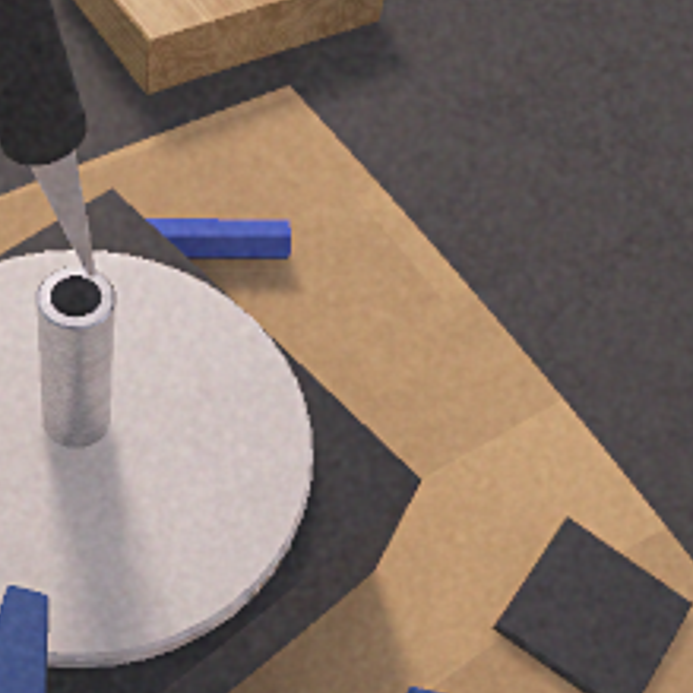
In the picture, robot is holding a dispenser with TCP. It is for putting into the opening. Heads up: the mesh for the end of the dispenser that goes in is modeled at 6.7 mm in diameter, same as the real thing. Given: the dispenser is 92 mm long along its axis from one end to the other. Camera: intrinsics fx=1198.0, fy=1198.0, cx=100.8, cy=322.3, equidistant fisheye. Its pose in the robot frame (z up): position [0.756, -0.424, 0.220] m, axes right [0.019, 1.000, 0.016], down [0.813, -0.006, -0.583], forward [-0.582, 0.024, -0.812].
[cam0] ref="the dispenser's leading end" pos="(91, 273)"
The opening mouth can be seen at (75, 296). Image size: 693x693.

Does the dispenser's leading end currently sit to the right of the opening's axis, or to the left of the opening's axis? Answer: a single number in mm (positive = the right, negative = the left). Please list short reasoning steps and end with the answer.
Lower end at (91, 273), opening at (75, 296)
Gap along the axis ≈ 6.5 mm
Pushed straight in, it lands at (91, 301)
Its miss has a component of 15.3 px to the right
Scale that way ≈ 6.83 px/mm
Offset = 15.3 / 6.83 = 2.2 mm
So: 2.2
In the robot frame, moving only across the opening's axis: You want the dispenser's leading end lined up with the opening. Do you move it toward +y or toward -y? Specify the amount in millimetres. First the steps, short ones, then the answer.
Move to the right ≈ -2.2 mm, along [0.02, 1.00, 0.00]
Move away from the viewer ≈ 0.9 mm, along [-1.00, 0.02, 0.00]
y: -2.2 × 1.0 + 0.9 × 0.02 = -2.2 mm
So: -y, 2.2 mm
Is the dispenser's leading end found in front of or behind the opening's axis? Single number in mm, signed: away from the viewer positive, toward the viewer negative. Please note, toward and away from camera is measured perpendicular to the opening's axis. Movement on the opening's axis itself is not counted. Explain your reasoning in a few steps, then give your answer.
Lower end at (91, 273), opening at (75, 296)
Gap along the axis ≈ 6.5 mm
Pushed straight in, it lands at (91, 301)
Its miss has a component of 4.8 px toward the viewer
Scale that way ≈ 5.47 px/mm
Offset = 4.8 / 5.47 = 0.9 mm
So: -0.9
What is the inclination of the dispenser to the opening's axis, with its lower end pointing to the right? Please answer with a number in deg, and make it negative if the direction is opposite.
12
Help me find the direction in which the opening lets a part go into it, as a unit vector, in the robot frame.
[0.00, 0.00, -1.00]
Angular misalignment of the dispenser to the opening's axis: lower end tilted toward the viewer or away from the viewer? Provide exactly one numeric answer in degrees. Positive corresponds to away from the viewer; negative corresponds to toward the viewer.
1
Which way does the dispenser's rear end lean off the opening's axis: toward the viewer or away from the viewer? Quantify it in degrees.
Toward, 1 degree
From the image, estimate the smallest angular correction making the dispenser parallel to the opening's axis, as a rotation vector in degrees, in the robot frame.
[-12, -1, 0]
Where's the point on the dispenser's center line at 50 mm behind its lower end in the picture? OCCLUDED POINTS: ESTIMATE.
(1, 10)
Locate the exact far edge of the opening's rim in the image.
(76, 275)
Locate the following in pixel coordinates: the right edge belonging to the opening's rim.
(102, 296)
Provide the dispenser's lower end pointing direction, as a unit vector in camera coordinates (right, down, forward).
[0.19, 0.55, 0.81]
